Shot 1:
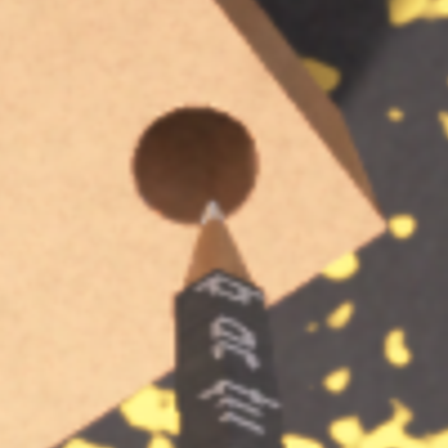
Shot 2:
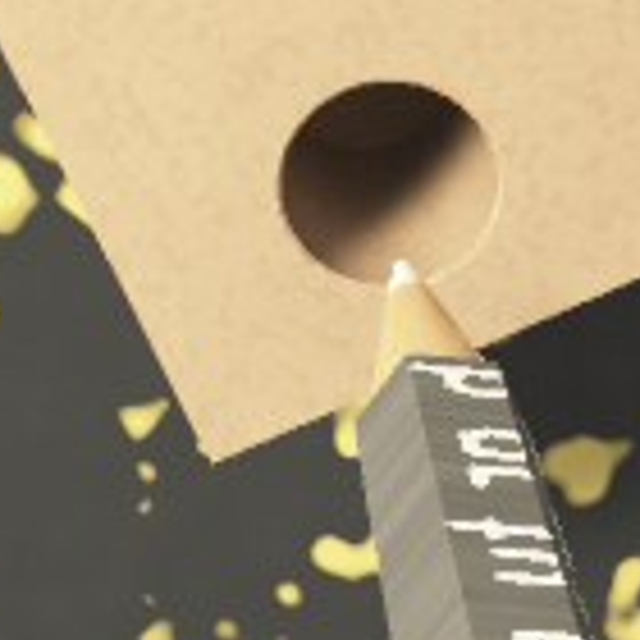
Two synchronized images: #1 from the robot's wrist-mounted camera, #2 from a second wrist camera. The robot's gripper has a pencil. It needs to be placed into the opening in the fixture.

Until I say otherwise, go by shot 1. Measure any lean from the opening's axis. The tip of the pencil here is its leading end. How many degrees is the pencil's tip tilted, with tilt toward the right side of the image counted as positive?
3°

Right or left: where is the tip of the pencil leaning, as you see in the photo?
right

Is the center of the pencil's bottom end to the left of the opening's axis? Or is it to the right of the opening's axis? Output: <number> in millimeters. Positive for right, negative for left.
0.9

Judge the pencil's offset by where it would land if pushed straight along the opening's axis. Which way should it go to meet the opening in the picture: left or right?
Left

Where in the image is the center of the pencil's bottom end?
(212, 206)

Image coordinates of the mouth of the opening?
(196, 165)

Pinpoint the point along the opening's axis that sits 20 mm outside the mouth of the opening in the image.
(210, 249)

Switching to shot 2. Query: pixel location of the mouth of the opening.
(389, 186)

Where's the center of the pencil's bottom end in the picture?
(402, 267)

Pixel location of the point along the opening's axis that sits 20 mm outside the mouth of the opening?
(420, 324)

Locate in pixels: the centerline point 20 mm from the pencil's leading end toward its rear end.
(437, 410)

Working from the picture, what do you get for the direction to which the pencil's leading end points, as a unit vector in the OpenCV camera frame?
[0.00, -0.15, 0.99]

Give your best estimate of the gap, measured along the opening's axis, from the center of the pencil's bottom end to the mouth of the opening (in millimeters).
10.4

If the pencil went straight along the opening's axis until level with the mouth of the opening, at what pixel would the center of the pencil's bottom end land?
(387, 199)

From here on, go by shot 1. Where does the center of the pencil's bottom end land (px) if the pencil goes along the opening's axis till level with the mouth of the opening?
(204, 165)

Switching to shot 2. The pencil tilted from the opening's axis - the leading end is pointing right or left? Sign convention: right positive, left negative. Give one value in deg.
-1
